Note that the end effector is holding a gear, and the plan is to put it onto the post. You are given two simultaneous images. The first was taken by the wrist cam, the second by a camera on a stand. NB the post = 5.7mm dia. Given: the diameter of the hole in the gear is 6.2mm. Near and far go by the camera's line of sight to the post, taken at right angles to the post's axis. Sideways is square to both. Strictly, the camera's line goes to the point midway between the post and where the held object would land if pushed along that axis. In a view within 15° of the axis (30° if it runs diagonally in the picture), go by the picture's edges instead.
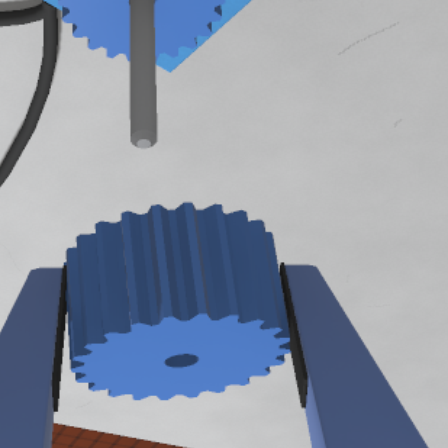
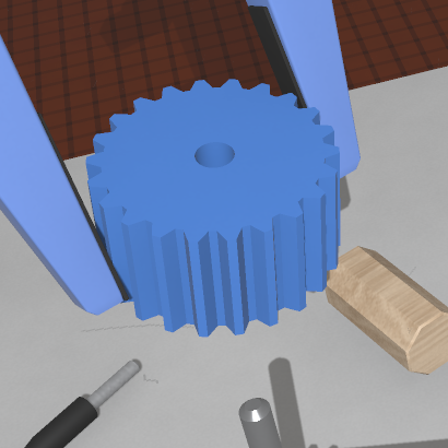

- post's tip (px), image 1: (143, 144)
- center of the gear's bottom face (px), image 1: (169, 255)
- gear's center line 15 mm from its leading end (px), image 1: (178, 329)
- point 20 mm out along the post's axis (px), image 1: (145, 219)
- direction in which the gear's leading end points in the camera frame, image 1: [-0.10, -0.85, 0.51]
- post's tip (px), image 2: (252, 404)
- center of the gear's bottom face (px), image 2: (223, 248)
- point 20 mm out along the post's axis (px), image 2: (229, 324)
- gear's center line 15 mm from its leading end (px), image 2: (217, 182)
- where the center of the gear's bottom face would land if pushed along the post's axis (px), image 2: (260, 379)
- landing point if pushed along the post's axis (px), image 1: (165, 129)
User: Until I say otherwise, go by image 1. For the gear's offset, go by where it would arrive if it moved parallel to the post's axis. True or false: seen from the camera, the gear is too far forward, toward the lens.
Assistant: True
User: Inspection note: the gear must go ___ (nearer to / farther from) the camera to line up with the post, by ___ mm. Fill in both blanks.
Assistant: Farther from, 4.2 mm
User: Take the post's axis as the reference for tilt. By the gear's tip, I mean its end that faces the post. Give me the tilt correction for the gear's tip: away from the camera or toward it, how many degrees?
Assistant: Away from the camera, 9°
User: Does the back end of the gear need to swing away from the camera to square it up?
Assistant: No
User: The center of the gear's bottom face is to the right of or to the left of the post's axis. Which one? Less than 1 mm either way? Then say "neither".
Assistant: right
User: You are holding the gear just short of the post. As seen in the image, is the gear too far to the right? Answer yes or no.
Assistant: Yes
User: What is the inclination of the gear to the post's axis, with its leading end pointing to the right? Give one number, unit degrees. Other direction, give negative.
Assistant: -4
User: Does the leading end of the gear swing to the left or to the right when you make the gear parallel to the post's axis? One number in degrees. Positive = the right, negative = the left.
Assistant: 4
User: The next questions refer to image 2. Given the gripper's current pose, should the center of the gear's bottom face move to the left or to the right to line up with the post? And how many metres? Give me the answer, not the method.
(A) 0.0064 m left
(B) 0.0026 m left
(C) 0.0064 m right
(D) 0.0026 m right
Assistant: B
